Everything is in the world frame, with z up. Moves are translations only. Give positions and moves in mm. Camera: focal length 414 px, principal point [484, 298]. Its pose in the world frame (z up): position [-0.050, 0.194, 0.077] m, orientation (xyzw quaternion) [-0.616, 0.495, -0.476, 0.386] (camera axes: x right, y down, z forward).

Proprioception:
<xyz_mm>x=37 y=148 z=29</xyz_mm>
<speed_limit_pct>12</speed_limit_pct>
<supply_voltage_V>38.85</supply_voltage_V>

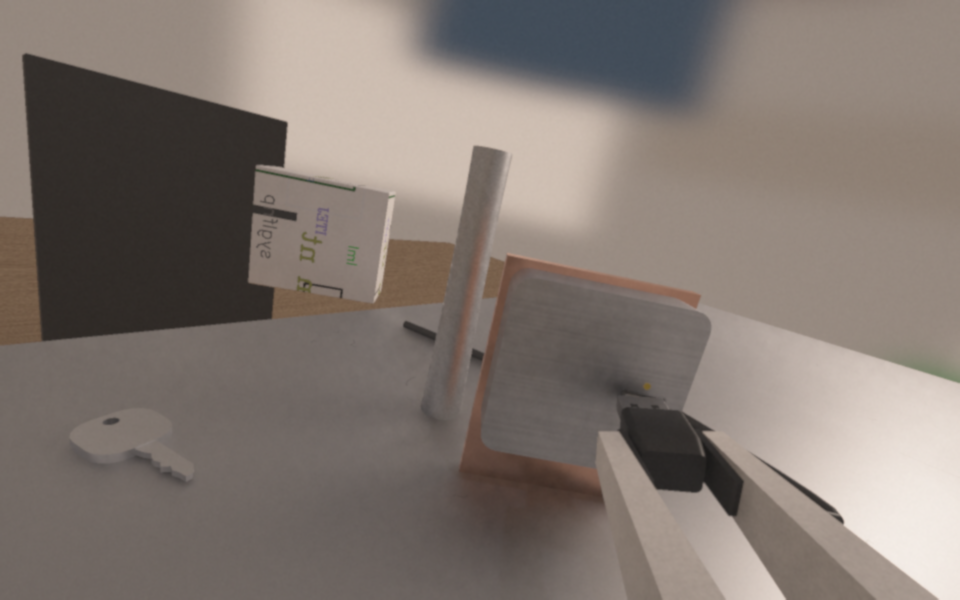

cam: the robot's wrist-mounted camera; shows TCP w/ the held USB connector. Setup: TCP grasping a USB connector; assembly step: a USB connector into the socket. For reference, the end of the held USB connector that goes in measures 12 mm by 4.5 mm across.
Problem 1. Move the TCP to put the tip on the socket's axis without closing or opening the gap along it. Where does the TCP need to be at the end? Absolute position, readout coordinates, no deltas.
x=37 y=145 z=28

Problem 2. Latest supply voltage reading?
38.85 V
